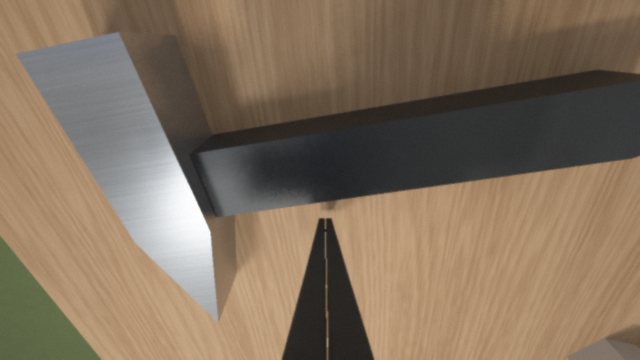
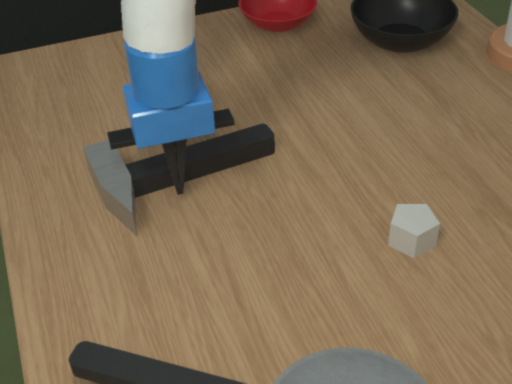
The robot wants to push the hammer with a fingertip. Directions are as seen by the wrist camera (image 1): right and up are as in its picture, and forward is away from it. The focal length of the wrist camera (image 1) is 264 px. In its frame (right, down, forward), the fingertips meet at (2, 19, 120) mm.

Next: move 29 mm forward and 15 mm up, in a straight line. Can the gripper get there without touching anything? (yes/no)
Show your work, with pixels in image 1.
Path of the gripper's tip: (325, 222) to (324, 187)
Height above the table: 7 mm to -26 mm
After 7 mm, a finger hits the table at (329, 217).
Answer: no
